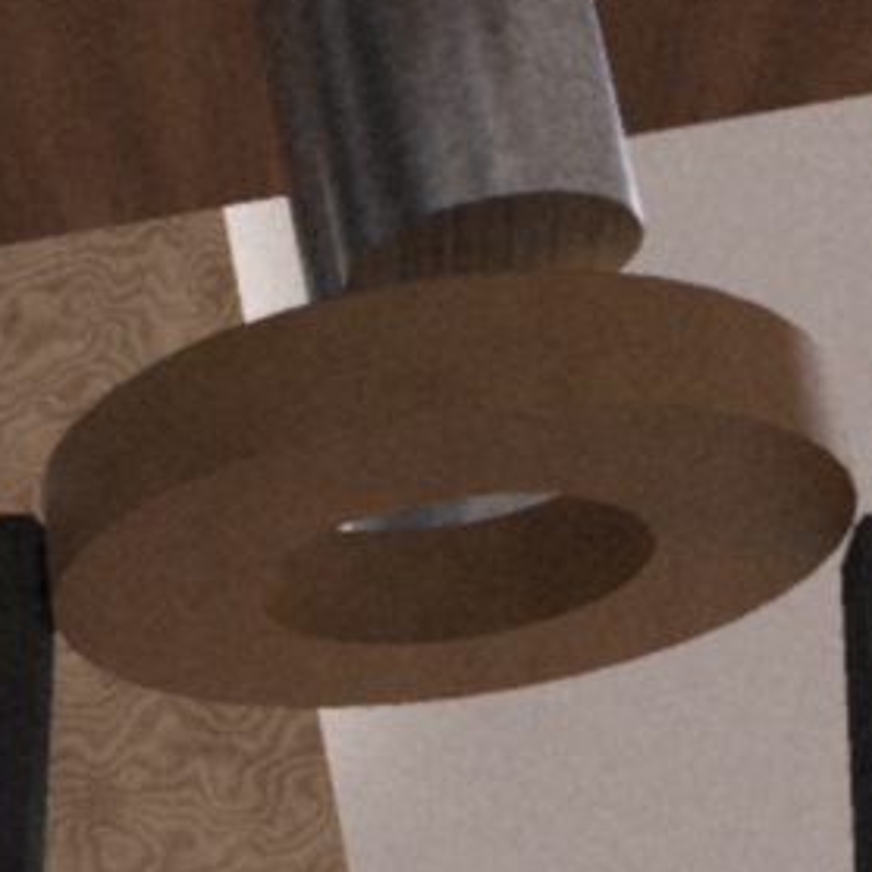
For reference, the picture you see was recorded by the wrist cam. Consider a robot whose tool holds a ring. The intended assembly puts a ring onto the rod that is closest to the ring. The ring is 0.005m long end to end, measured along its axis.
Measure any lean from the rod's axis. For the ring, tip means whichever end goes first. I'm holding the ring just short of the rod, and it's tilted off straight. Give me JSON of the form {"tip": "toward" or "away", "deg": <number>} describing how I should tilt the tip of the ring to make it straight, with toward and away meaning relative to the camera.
{"tip": "toward", "deg": 2.5}

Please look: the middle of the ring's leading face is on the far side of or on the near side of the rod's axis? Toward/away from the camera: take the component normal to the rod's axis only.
far side

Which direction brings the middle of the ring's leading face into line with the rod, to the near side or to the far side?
near side

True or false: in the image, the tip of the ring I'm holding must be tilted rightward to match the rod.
False

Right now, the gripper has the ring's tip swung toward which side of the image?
Right

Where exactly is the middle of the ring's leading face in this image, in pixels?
x=438, y=453

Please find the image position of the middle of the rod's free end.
x=494, y=263

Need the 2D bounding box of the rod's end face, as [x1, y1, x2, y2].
[344, 190, 644, 329]

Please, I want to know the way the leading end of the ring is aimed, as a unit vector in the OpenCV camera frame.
[-0.13, -0.95, 0.30]

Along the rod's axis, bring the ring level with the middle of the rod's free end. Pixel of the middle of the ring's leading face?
x=412, y=321

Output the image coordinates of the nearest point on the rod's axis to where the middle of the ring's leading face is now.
x=523, y=399

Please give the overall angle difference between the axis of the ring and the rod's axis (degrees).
3.7°
